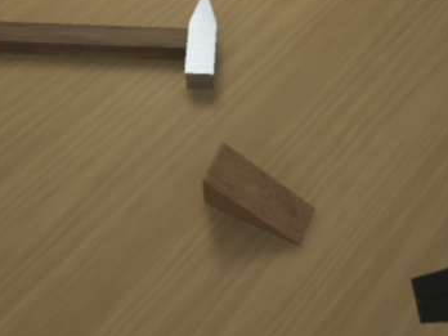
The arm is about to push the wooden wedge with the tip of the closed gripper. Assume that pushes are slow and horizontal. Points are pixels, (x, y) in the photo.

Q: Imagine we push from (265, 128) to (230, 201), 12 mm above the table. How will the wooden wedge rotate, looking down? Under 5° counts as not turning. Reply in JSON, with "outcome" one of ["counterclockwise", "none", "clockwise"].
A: {"outcome": "counterclockwise"}
